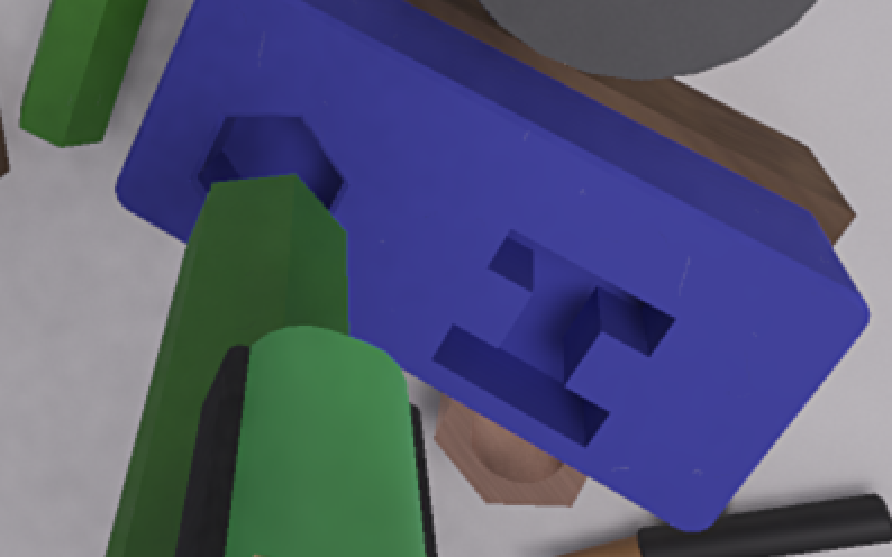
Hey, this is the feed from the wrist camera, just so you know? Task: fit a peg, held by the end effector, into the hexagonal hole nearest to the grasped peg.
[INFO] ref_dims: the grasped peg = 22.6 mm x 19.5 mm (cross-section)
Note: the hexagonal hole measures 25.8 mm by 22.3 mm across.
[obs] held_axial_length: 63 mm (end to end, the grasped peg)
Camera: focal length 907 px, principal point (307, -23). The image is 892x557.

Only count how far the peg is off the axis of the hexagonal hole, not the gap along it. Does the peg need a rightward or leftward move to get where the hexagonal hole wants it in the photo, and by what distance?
Leftward, 7.2 mm
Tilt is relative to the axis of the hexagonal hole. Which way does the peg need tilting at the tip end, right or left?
Right
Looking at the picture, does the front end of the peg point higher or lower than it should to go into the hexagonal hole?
higher
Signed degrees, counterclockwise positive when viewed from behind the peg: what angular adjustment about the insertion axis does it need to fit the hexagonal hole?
-2
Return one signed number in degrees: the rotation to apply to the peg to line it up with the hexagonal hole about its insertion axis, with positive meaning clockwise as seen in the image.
2
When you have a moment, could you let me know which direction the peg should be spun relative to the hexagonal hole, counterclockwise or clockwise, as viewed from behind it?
Clockwise
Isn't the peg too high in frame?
Yes
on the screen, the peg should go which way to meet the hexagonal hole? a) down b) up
a
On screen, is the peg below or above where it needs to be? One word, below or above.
above
